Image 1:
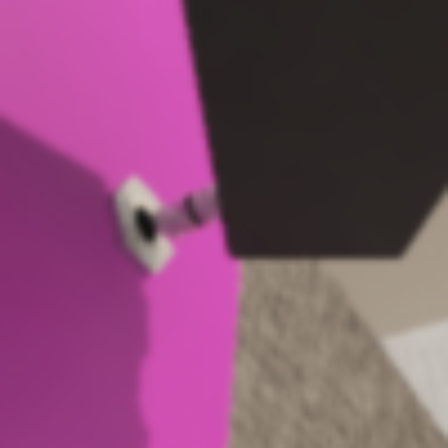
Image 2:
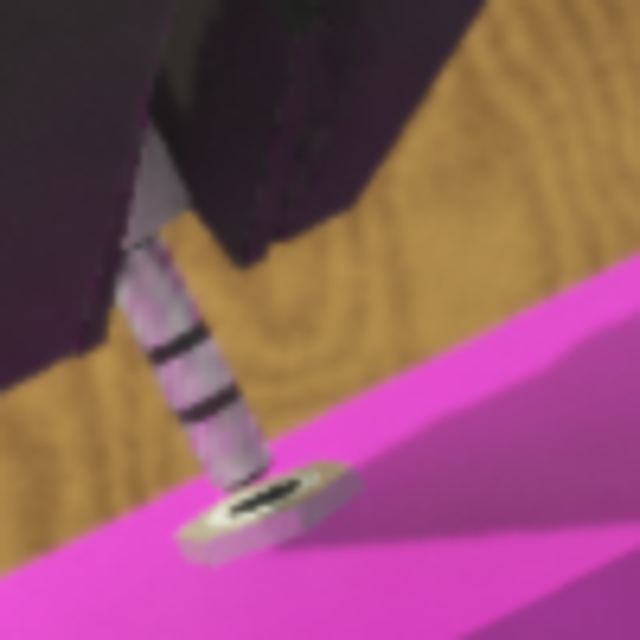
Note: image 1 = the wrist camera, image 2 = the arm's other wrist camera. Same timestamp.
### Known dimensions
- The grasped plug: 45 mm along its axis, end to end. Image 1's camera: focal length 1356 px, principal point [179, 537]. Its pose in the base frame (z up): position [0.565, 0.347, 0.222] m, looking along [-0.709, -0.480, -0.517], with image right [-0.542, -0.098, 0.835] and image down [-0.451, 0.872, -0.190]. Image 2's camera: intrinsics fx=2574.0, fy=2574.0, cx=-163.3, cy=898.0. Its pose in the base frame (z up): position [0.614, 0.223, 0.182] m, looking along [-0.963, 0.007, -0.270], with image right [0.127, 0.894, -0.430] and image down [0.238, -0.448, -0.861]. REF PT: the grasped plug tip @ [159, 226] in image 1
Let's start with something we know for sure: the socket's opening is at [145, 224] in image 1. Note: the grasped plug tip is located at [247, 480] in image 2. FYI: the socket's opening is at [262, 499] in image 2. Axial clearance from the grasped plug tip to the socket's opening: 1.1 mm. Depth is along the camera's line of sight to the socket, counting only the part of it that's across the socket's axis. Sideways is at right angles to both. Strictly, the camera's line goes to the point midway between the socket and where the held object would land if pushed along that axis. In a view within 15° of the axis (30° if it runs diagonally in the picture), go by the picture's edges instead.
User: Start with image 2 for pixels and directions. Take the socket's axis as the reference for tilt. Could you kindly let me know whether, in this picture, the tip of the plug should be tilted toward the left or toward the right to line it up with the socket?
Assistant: The tip should be tilted toward the left.

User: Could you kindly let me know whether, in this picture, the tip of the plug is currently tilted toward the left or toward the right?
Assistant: The tip is tilted toward the right.

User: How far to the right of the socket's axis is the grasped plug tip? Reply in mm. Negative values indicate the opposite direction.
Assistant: 0
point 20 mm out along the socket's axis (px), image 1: [319, 159]
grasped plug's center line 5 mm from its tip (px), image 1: [200, 208]
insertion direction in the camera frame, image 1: [-0.83, 0.19, 0.52]
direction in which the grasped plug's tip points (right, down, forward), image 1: [-0.84, 0.25, 0.48]
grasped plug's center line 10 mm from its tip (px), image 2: [161, 310]
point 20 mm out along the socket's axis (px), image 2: [108, 139]
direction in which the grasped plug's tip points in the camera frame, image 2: [0.49, 0.83, 0.27]
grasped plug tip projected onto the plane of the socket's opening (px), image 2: [255, 499]
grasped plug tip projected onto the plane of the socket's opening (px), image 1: [150, 229]

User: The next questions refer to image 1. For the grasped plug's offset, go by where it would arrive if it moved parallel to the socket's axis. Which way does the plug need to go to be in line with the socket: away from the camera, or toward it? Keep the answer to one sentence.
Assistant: It needs to go toward the camera.

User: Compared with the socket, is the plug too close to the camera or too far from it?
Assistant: Too far
